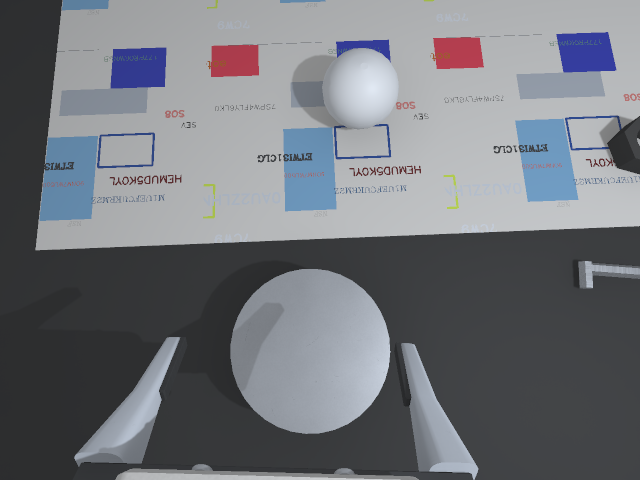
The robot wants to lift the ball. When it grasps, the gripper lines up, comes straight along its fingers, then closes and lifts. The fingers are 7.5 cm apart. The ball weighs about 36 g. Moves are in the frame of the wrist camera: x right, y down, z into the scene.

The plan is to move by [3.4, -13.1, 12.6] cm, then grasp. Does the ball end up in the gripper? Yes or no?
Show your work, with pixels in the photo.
Open fingertips: [299, 97] and [412, 100]
Their height above the table: 1.4 cm
Way in: clear.
The fingers overlap it by 3.0 cm from their tips.
Width at the pads: 4.6 cm
Once gripped, the pads press on it about 15° from head-on.
Weight: about 36 g
Center of mass: [360, 89]
The pads can hold that.
Answer: Yes

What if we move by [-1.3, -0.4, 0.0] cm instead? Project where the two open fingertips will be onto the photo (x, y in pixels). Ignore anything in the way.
[151, 328] and [359, 333]

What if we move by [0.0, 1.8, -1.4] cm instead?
[174, 407] and [403, 413]
